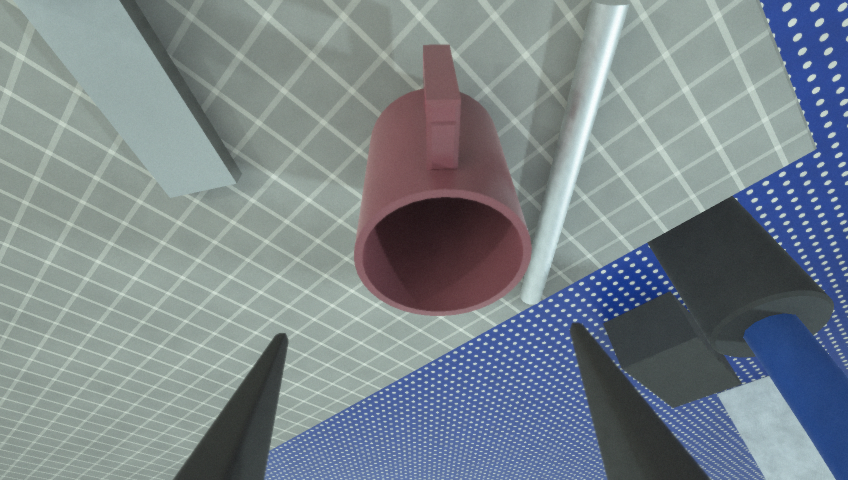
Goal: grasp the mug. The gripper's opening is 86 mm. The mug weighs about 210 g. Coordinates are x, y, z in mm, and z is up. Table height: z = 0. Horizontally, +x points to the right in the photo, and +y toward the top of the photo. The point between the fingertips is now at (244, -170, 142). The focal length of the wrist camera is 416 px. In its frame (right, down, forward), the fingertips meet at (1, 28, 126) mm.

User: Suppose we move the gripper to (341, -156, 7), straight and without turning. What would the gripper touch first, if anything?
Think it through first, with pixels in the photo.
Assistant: Path of the gripper's tip: (428, 331) to (604, 97)
Height above the table: 142 mm to 7 mm
After 87 mm, a finger hits the mug at (427, 199).
Answer: The mug
